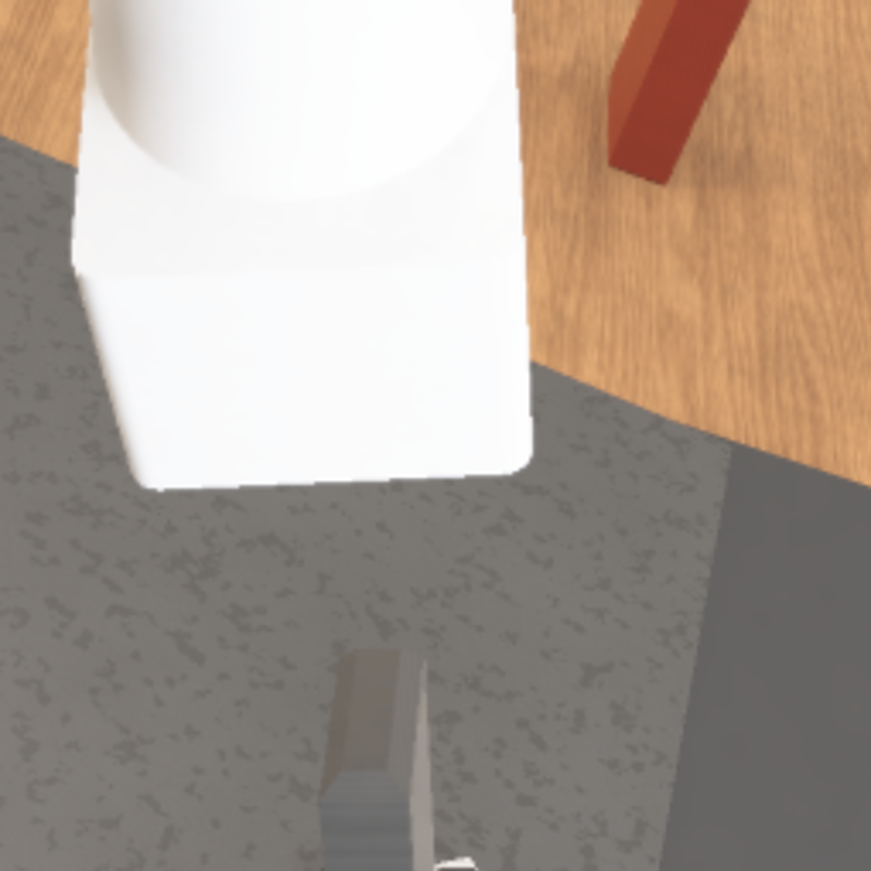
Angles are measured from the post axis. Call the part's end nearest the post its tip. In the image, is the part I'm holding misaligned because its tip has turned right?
Yes
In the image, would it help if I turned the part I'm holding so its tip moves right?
No
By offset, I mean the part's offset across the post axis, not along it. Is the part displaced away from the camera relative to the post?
No
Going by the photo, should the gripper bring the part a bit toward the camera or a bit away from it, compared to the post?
A bit away from the camera, 1.7 mm.
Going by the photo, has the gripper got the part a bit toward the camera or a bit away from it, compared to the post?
A bit toward the camera, 1.7 mm.
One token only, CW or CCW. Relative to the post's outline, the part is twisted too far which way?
CCW
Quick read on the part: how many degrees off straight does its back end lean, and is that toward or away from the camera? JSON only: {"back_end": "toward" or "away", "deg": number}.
{"back_end": "toward", "deg": 21.1}
